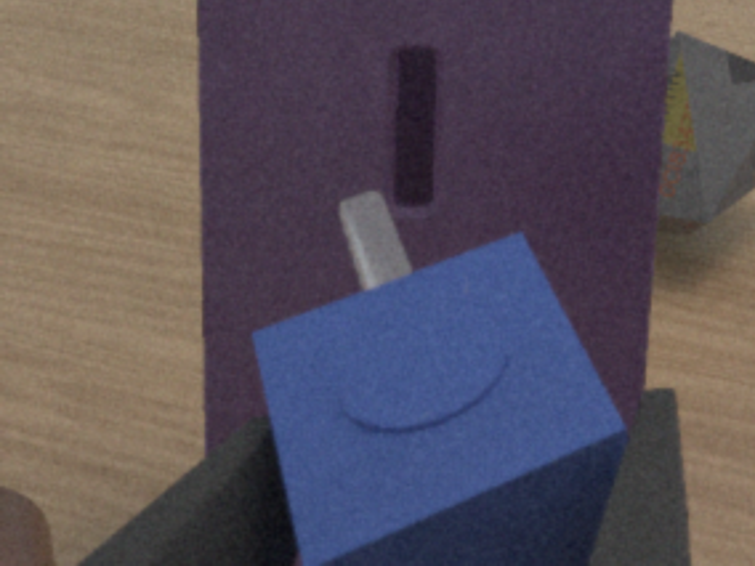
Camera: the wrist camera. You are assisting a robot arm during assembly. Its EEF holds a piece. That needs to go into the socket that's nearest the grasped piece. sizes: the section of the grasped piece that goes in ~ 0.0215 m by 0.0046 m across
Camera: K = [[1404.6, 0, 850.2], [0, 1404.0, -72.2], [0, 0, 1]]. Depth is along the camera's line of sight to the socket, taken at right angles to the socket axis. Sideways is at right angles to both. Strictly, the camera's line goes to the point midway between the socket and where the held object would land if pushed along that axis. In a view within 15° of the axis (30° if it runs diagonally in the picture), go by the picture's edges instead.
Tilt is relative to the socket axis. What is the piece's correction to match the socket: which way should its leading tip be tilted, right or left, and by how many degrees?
Right, 21 degrees

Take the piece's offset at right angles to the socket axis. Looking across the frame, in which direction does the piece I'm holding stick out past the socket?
To the right.

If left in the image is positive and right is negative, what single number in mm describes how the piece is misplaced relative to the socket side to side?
-1.3 mm

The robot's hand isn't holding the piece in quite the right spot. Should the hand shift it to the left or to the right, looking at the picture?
It should shift it to the left.

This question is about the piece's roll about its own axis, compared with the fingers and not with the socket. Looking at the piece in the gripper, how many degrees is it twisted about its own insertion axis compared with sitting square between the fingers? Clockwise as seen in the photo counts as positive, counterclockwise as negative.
-2°

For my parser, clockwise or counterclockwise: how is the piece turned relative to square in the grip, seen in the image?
counterclockwise

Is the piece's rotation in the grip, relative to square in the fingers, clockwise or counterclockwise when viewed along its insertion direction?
Counterclockwise

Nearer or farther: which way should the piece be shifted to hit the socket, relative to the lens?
Nearer

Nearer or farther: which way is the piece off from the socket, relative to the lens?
Farther

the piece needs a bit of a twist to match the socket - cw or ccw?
cw

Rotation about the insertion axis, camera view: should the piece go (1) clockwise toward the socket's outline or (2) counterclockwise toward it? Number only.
1

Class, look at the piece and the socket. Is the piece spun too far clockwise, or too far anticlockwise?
anticlockwise
